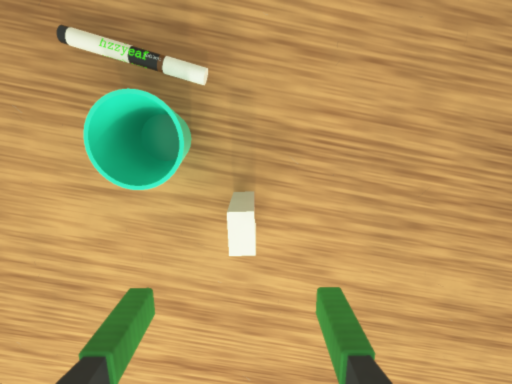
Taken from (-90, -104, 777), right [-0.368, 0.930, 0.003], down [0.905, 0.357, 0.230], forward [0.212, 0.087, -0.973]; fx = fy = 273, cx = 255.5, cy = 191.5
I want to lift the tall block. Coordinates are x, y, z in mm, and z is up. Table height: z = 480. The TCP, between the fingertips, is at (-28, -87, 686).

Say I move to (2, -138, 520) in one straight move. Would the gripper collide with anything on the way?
Yes.

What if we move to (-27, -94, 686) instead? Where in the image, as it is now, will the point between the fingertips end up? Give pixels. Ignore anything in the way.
(218, 297)

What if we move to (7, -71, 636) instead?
(245, 306)
